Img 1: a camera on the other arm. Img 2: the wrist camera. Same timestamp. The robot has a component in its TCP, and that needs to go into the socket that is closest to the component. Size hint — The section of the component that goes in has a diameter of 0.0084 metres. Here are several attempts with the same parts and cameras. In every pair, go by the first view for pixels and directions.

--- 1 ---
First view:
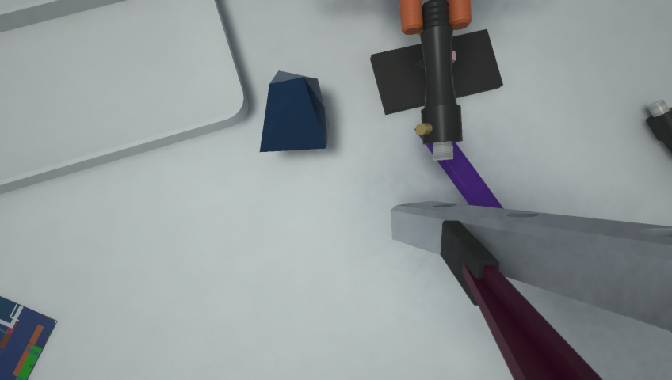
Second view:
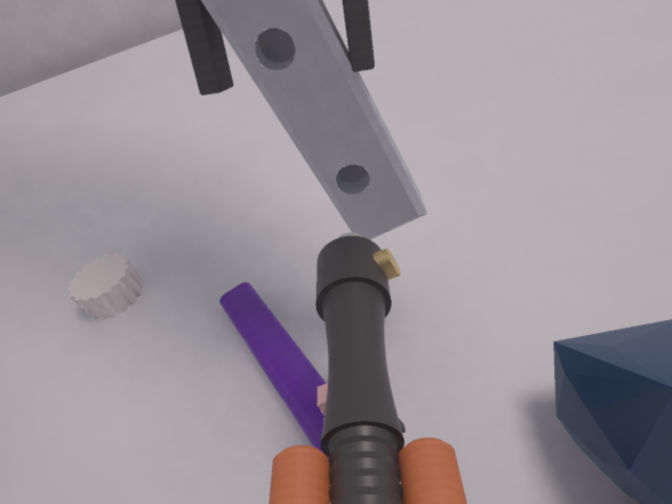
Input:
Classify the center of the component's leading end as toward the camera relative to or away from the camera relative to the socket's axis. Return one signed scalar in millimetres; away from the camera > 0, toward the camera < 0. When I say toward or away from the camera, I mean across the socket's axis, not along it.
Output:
+8.8
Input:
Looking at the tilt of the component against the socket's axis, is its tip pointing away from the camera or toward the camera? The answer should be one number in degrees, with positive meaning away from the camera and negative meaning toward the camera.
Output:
-1
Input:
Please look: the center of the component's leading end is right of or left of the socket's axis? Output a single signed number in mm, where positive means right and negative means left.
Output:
+0.5
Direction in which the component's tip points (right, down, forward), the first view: [0.07, 1.00, 0.04]

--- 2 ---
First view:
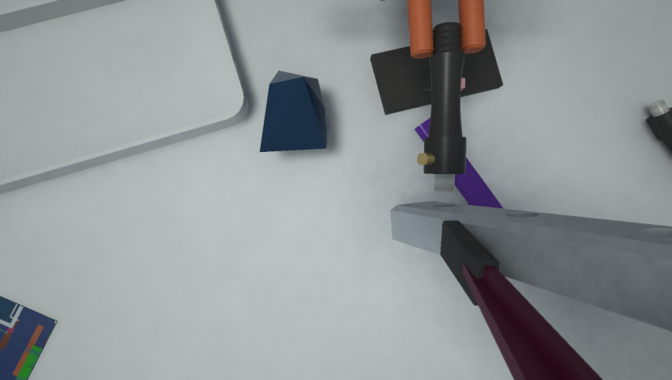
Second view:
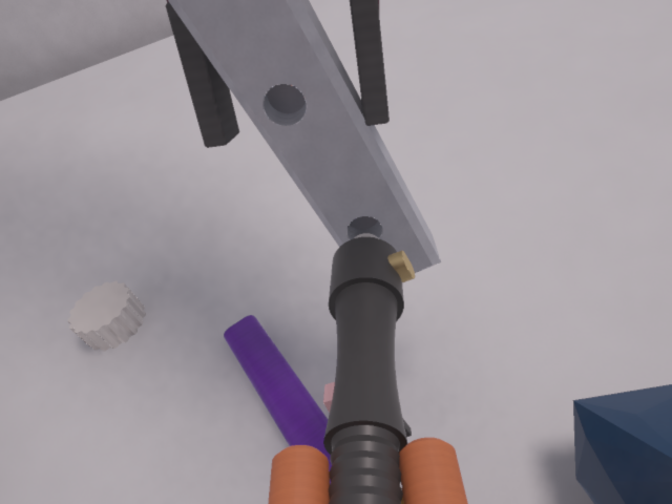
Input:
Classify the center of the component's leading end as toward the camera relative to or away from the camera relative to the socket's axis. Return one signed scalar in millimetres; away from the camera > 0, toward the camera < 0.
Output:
+0.5
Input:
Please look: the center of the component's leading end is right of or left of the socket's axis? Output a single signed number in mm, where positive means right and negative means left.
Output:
-0.1
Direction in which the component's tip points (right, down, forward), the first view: [0.00, 1.00, 0.08]
